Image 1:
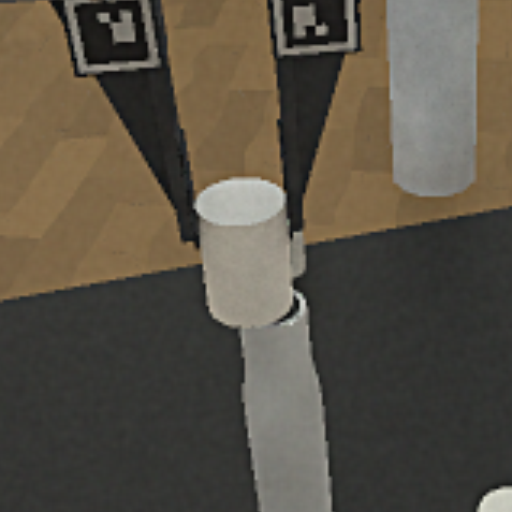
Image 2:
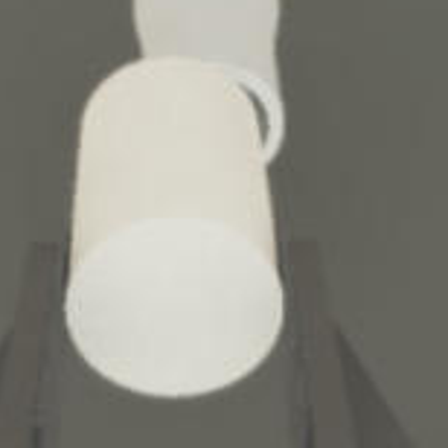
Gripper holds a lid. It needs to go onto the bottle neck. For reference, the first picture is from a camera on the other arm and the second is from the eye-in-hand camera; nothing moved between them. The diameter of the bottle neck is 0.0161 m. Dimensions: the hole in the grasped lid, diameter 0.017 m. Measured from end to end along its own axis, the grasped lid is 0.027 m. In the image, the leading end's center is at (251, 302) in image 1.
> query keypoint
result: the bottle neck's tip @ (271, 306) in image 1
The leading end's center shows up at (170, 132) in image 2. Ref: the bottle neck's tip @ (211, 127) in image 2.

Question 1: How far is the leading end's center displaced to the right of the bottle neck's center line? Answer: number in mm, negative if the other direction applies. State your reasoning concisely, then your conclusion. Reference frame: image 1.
Leading end at (251, 302), bottle neck at (271, 306)
Gap along the axis ≈ 1.5 mm
Pushed straight on, it lands at (251, 307)
Its miss has a component of 20.0 px left
Scale that way ≈ 4.34 px/mm
Offset = 20.0 / 4.34 = 4.6 mm
So: -4.6
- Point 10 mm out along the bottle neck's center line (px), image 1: (267, 271)
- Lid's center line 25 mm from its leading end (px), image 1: (241, 210)
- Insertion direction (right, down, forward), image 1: [0.04, 0.79, 0.61]
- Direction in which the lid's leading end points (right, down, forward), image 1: [0.02, 0.80, 0.60]
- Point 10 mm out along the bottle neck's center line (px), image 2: (213, 182)
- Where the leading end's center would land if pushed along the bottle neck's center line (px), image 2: (170, 125)
